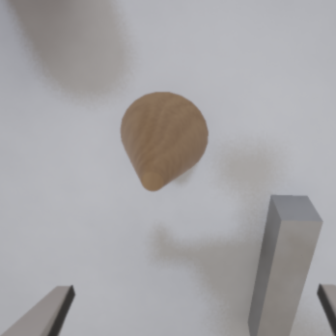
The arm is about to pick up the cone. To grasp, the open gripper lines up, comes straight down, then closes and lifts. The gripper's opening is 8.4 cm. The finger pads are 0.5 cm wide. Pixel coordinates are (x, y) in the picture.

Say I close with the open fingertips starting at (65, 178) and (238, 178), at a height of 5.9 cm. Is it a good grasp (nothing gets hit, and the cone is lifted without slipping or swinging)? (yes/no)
yes
